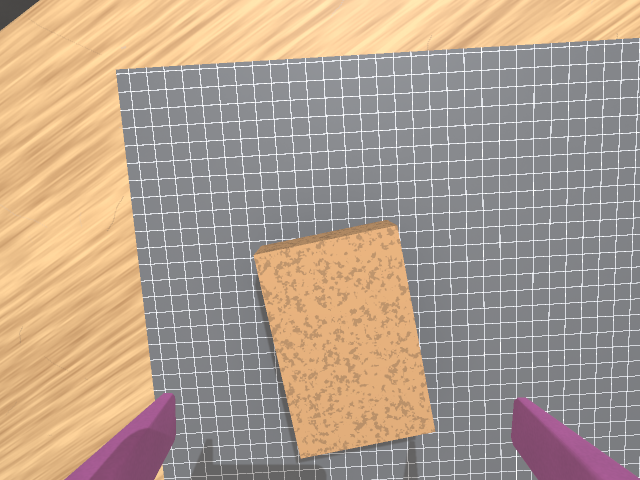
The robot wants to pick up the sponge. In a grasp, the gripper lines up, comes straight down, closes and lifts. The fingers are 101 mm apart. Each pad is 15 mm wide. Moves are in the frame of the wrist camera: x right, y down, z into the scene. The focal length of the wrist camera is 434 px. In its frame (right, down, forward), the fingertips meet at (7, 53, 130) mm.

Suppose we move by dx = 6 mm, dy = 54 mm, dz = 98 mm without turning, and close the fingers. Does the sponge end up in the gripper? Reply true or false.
false

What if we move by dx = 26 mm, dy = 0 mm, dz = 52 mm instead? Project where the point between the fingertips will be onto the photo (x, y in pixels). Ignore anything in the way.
(400, 366)

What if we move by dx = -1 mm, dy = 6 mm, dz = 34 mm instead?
(336, 396)

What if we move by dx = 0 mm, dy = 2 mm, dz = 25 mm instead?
(340, 395)

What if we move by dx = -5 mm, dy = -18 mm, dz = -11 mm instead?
(329, 369)
